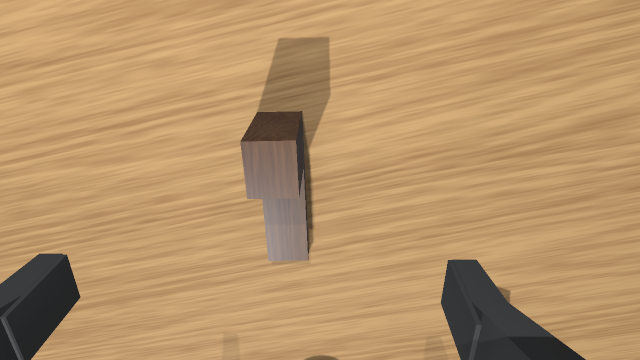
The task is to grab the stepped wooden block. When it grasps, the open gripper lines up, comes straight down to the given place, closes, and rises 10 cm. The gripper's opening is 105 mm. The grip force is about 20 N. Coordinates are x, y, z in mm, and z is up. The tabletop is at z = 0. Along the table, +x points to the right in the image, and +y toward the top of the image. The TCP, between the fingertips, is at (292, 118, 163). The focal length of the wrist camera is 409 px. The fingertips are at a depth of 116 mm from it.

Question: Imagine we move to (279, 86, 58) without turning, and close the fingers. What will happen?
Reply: The fingers miss it, and close on air.
